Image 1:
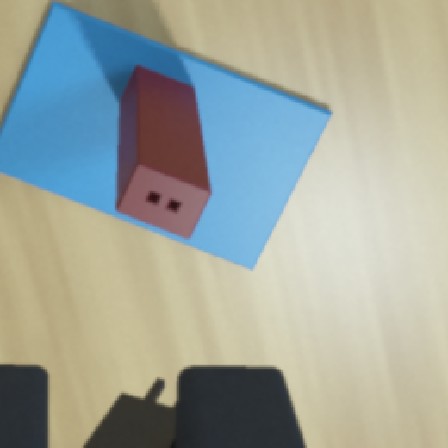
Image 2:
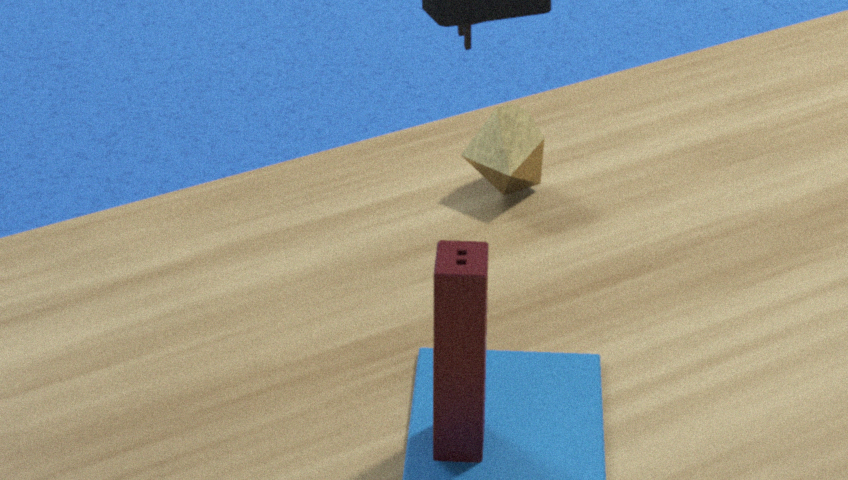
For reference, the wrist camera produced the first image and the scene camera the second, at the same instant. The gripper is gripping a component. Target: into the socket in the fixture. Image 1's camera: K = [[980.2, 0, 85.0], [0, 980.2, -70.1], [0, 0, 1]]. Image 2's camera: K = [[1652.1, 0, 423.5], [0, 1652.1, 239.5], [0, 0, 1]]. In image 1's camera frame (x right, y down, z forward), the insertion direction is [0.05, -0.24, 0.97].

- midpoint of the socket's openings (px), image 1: (163, 201)
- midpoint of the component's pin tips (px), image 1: (175, 386)
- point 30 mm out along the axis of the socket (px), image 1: (170, 317)
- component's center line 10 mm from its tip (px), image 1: (146, 433)
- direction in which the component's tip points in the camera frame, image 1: [0.40, -0.08, 0.91]
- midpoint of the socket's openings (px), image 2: (461, 257)
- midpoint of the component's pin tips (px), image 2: (464, 40)
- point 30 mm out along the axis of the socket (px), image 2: (463, 109)
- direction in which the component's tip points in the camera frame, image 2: [0.02, 0.62, 0.79]
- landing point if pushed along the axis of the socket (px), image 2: (461, 257)
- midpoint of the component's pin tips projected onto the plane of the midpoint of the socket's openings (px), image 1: (163, 201)
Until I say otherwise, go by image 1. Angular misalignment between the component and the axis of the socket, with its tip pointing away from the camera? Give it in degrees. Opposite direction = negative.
10.2
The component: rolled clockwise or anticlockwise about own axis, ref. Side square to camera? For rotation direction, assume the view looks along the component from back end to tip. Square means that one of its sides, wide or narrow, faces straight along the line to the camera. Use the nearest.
anticlockwise
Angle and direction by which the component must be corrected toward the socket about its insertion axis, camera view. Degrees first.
21.1° clockwise
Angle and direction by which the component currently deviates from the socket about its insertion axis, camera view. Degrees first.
21.1° counterclockwise
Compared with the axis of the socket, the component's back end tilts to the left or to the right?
left
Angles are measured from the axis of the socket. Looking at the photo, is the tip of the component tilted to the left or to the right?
To the right.
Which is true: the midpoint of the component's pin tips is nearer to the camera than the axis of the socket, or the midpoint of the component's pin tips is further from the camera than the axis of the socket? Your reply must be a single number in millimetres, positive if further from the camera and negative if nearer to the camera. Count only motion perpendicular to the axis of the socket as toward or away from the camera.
0.0
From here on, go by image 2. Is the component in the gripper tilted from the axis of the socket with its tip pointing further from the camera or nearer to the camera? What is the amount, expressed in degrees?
22.5 degrees further
